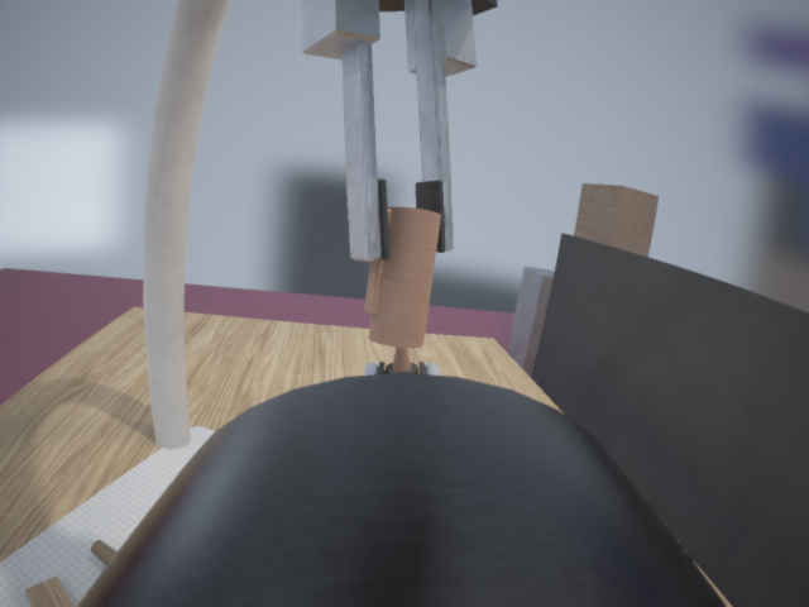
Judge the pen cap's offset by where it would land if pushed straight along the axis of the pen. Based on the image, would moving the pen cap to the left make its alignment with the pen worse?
Yes
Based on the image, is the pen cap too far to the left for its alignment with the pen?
Yes
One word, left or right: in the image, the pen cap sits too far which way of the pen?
left
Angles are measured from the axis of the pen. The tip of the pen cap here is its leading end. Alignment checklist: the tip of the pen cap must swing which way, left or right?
right
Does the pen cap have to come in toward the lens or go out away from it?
out
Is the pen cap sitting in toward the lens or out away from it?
in
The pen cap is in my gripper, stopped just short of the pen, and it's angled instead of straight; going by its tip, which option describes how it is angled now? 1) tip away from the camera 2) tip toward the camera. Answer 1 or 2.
2
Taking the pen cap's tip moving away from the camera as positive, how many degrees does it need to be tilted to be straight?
11°
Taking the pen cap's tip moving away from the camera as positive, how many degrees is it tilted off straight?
-11°
